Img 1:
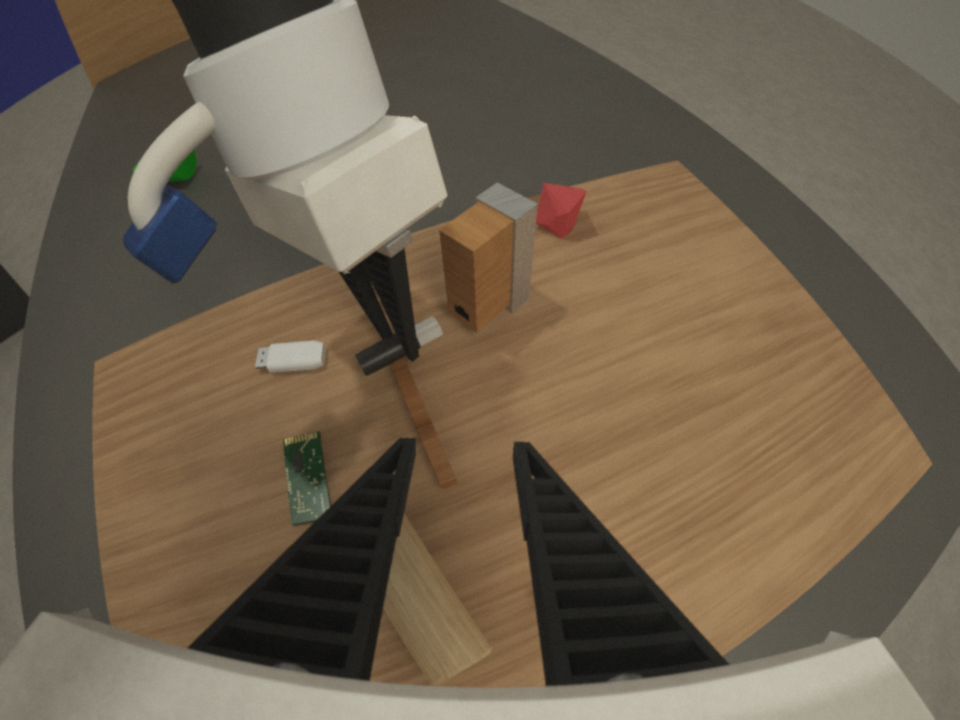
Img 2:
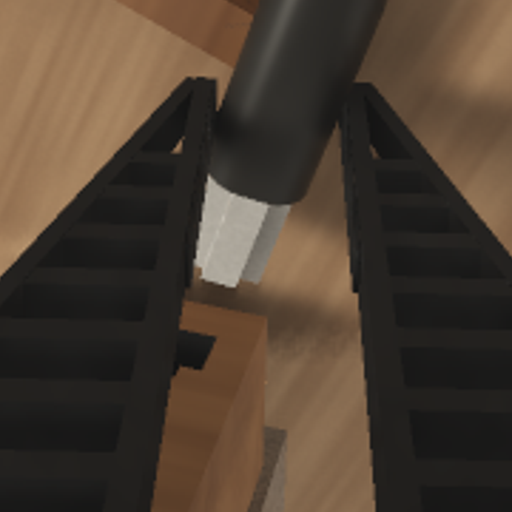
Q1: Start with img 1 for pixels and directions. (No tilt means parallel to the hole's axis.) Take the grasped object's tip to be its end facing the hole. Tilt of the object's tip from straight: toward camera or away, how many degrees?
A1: Toward, 11°
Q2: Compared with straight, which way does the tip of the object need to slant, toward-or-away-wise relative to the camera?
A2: Away from the camera
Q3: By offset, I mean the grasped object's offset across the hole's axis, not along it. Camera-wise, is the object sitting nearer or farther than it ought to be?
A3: farther
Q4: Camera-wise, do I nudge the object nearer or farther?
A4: nearer
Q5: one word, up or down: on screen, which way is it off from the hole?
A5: up
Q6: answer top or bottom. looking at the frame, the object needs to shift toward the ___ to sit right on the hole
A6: bottom
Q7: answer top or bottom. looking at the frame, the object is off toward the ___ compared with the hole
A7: top
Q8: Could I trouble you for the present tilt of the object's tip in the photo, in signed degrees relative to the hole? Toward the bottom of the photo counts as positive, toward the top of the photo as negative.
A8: +13°
